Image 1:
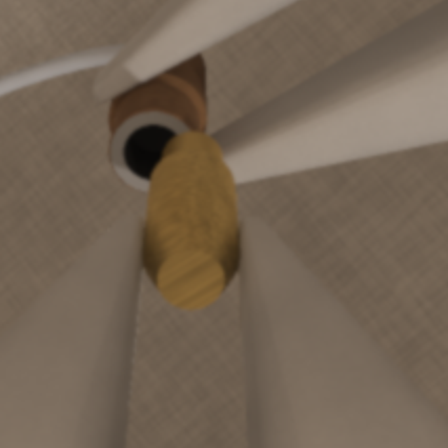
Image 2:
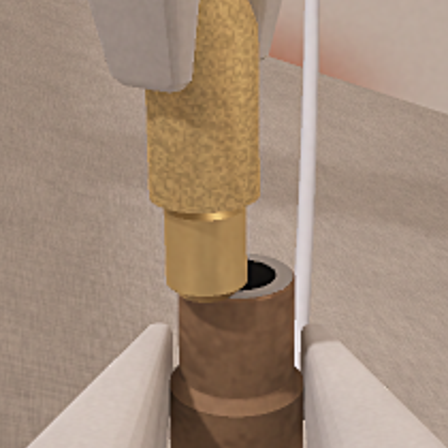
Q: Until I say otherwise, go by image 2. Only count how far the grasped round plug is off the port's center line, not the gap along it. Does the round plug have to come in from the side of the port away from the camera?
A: No

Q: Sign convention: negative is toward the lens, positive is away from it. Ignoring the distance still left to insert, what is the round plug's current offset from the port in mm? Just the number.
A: -6.0

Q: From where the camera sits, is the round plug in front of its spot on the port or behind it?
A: in front

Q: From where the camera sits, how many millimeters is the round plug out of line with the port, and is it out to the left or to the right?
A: 4.2 mm, to the left
